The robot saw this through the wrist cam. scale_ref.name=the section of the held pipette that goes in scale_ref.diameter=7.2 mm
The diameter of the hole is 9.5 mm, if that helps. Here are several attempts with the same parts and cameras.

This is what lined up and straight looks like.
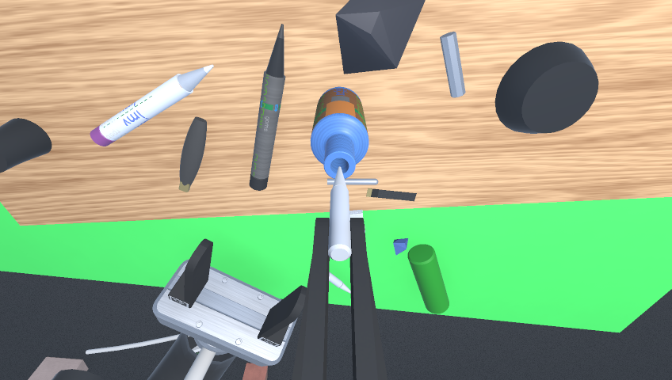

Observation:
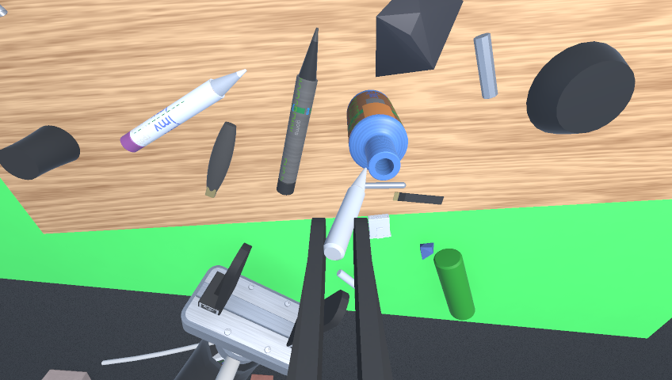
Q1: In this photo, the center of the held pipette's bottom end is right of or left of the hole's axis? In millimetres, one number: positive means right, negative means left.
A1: -9.4

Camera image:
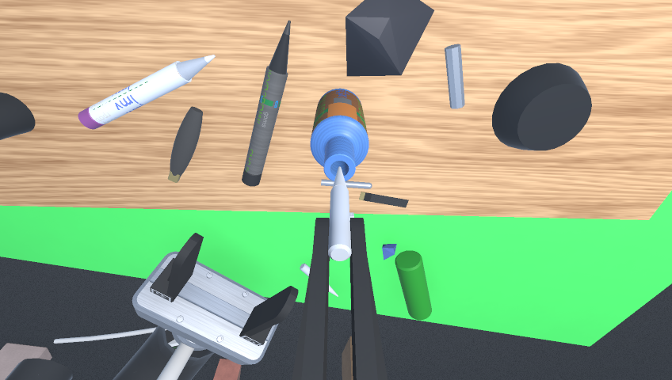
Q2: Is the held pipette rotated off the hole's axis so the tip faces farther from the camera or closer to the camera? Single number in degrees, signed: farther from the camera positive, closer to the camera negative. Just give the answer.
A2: 0.0
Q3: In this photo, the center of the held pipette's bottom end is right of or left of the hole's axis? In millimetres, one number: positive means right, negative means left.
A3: 0.0

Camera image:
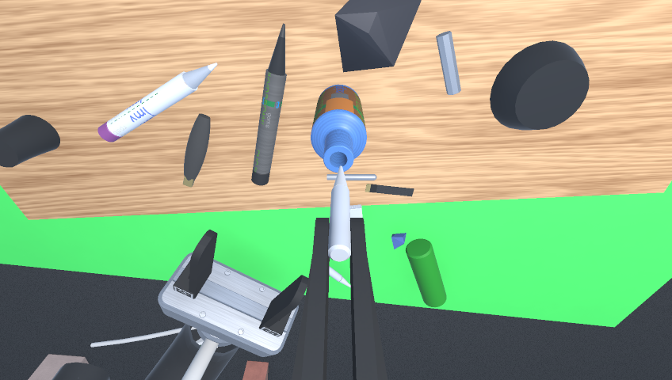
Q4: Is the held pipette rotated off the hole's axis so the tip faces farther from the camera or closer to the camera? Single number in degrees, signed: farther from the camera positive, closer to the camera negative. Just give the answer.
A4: -0.5
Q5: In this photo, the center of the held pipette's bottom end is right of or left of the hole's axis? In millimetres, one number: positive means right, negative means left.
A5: 1.3

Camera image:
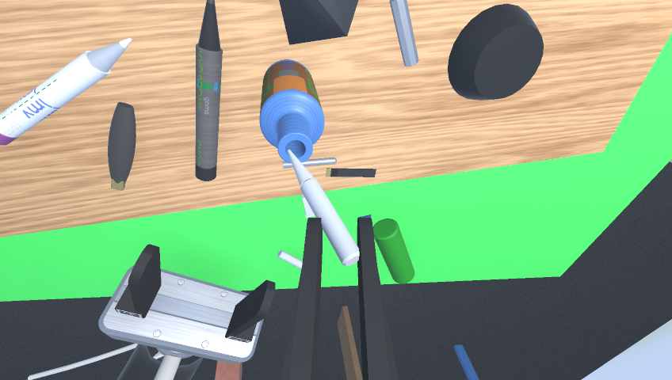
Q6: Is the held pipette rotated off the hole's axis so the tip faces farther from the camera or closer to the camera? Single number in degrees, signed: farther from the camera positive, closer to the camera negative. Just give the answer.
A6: -14.4
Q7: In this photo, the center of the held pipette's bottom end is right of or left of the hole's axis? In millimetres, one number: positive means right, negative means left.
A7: -3.1

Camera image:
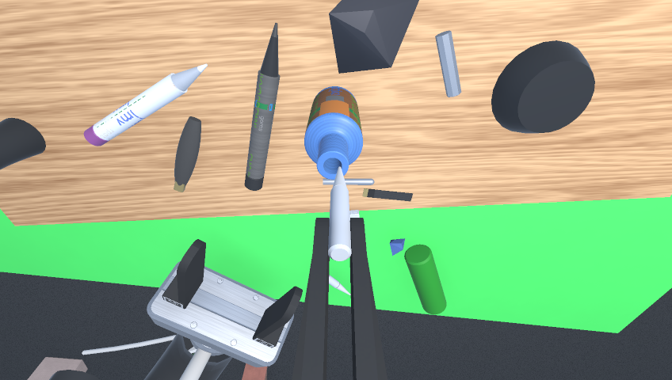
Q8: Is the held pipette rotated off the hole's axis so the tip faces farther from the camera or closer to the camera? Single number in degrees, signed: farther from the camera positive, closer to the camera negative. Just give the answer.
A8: 0.0
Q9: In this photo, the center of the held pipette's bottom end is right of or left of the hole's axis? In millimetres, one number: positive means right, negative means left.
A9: 3.5
